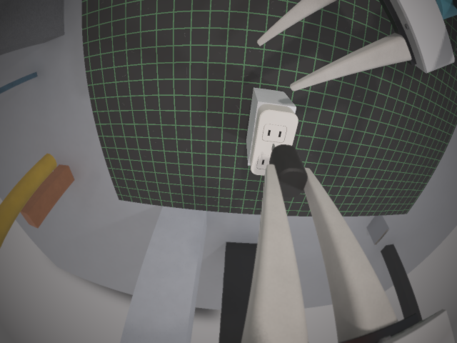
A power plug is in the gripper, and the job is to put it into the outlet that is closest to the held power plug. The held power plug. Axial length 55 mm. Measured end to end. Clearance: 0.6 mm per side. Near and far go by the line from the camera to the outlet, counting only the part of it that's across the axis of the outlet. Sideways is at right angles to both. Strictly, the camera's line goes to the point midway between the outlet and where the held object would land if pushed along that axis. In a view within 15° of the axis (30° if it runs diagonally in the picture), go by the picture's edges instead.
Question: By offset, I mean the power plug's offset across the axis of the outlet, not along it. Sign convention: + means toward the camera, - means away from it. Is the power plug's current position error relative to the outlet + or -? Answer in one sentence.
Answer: The error is +.
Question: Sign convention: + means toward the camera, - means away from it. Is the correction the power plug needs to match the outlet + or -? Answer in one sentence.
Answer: The correction is -.
